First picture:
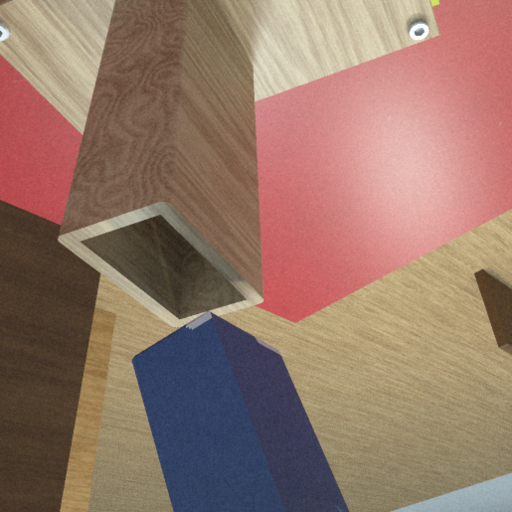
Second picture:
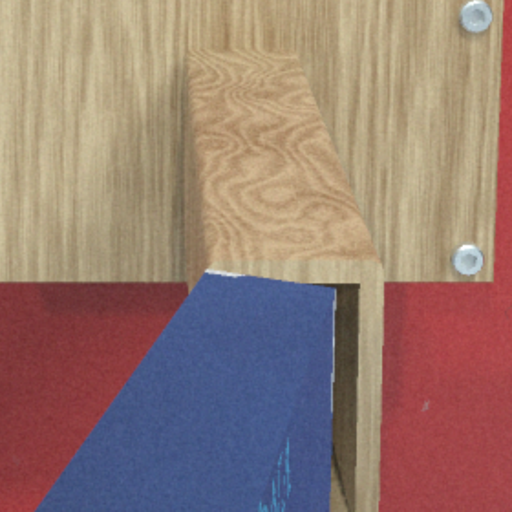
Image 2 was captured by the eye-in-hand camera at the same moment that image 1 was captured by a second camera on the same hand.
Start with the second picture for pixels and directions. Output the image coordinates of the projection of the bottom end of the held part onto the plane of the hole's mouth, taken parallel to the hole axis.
[254, 348]
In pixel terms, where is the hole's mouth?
[293, 408]
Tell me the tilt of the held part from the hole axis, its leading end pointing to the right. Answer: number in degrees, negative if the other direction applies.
+14
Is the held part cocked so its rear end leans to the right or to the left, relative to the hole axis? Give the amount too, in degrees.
14° left
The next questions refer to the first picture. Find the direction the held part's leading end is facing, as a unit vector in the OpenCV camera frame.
[-0.44, -0.69, 0.57]
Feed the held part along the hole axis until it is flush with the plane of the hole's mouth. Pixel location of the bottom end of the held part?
[214, 284]
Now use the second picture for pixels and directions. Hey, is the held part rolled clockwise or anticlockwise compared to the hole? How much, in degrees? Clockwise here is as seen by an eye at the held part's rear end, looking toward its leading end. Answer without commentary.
1° clockwise
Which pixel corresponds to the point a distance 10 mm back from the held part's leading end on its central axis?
[248, 470]
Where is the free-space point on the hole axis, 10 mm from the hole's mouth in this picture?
[305, 469]
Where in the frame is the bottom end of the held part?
[266, 423]
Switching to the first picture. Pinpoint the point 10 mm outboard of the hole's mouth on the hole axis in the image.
[167, 324]
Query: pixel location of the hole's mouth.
[170, 273]
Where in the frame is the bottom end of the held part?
[213, 351]
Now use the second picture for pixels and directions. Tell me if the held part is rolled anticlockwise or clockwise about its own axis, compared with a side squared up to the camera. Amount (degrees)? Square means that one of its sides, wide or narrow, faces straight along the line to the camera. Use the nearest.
19° anticlockwise
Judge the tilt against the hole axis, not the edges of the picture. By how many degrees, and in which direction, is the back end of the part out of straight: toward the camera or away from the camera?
14°, toward the camera
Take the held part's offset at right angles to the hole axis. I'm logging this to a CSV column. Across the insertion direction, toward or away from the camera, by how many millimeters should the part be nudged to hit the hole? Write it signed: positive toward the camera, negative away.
-8
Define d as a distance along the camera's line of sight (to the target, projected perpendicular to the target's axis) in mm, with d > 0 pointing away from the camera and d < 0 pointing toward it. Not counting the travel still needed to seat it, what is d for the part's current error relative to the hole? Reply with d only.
-8
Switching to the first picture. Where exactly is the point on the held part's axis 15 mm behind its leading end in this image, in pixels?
[244, 436]
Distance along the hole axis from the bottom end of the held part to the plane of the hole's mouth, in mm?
13 mm
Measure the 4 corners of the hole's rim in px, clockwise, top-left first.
[79, 241], [160, 214], [247, 299], [179, 319]
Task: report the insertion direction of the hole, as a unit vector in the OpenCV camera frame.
[-0.11, -0.71, 0.70]
